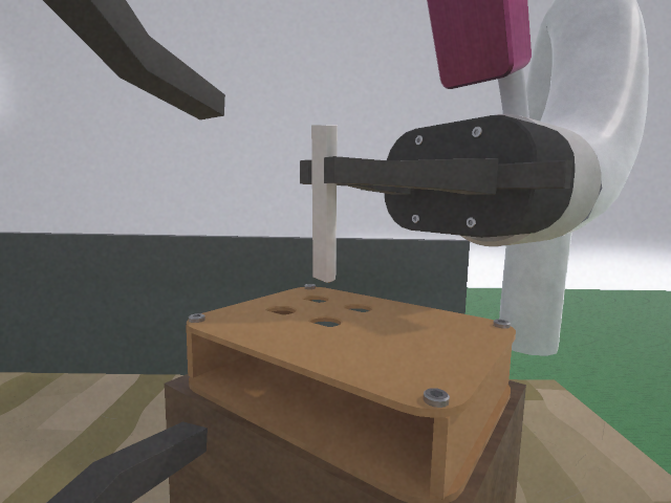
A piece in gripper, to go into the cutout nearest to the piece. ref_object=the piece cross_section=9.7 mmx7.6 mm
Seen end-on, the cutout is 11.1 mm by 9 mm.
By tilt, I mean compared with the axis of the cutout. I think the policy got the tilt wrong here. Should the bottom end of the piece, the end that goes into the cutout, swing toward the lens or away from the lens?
toward
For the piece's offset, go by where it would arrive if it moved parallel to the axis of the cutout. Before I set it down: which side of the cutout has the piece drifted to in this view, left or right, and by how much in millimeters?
Right, 3.5 millimeters
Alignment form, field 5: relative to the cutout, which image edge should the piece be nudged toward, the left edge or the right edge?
Left edge
